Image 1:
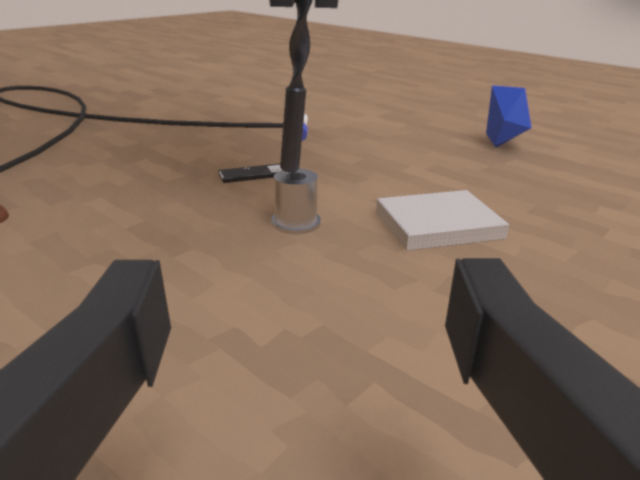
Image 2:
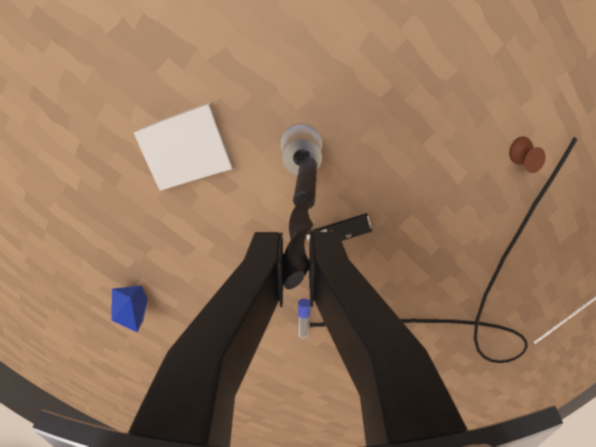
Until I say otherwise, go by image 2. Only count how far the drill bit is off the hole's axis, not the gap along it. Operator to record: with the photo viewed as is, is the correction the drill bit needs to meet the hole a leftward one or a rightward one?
Leftward

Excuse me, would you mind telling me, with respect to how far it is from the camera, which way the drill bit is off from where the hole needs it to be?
Too far from the camera

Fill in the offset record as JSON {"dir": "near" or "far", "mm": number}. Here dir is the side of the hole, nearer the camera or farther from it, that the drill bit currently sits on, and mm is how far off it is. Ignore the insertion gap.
{"dir": "far", "mm": 3}

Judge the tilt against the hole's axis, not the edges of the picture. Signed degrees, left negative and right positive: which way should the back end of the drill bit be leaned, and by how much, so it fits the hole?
+4.8°
